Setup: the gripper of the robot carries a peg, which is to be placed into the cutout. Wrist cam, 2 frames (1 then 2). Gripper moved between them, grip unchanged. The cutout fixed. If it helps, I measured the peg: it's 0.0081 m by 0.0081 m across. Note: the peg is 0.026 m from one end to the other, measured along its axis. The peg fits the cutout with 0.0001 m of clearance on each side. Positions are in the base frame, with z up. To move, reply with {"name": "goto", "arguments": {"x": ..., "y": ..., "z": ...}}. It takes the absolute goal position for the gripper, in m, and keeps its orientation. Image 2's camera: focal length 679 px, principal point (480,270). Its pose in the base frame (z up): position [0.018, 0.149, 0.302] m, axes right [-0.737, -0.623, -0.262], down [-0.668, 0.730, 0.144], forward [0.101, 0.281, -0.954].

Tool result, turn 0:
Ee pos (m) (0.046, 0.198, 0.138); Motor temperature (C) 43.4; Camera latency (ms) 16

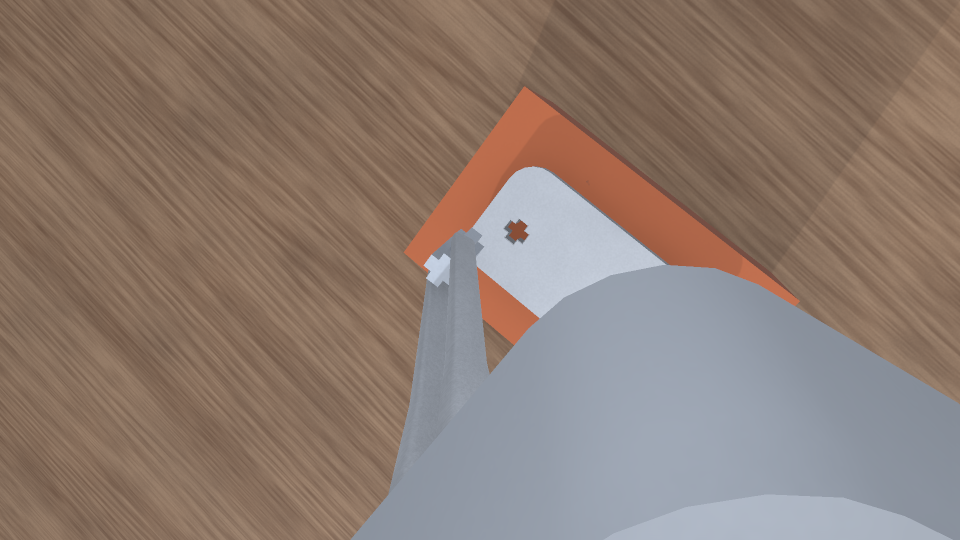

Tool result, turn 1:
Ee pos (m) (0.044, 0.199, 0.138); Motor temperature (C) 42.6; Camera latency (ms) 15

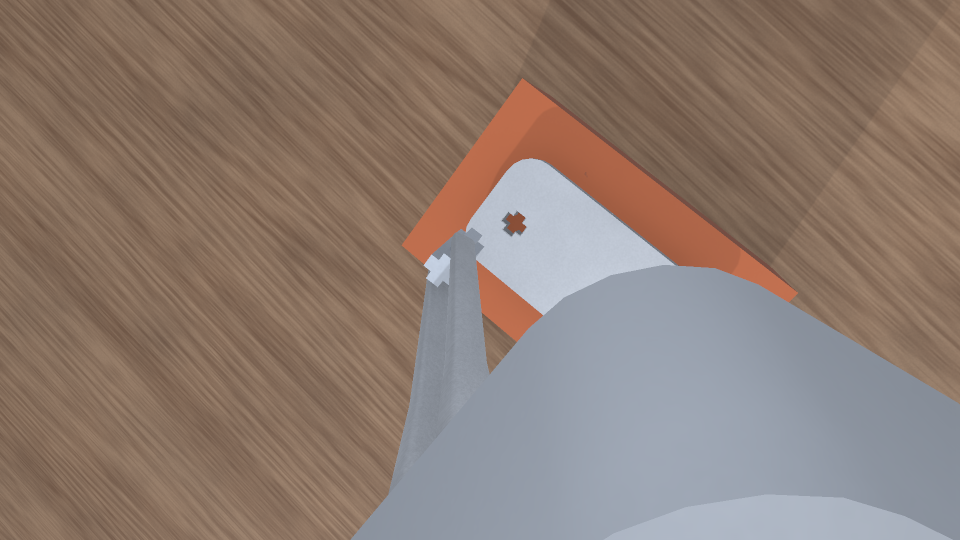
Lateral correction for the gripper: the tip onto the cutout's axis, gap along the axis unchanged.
{"name": "goto", "arguments": {"x": 0.044, "y": 0.198, "z": 0.138}}
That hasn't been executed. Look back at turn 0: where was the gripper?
(0.046, 0.198, 0.138)
